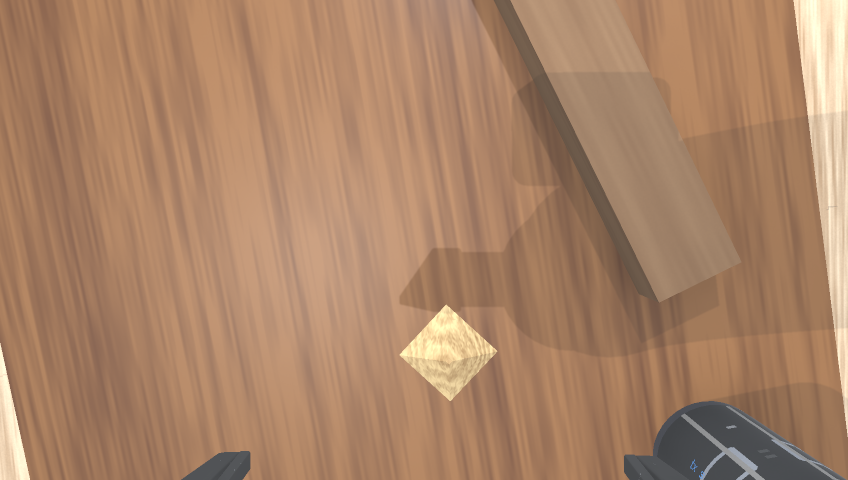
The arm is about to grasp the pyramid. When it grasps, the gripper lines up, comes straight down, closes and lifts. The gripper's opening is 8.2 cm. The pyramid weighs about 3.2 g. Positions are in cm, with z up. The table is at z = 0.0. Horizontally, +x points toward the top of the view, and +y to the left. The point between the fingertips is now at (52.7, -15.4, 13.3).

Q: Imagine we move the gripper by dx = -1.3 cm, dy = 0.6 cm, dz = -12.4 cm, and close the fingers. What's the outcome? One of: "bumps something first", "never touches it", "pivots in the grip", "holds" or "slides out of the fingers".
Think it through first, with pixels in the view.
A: Open fingertips: (334, 357) and (512, 358)
Their height above the table: 0.9 cm
Way in: clear.
The fingers overlap it by 0.5 cm from their tips.
They meet a corner or a slope.
That's too steep for friction to hold.
Answer: slides out of the fingers

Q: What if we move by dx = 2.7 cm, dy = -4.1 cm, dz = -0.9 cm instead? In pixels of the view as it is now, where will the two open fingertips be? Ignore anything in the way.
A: (437, 332) and (791, 333)

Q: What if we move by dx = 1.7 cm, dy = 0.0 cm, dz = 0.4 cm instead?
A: (243, 392) and (631, 395)

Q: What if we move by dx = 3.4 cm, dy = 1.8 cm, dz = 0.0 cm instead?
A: (168, 307) and (545, 308)

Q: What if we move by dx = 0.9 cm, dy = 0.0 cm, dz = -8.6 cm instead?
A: (330, 329) and (543, 330)

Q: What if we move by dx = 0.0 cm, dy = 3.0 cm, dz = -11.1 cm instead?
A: (272, 335) and (460, 336)

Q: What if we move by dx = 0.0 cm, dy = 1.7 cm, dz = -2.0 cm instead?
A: (215, 421) and (529, 423)
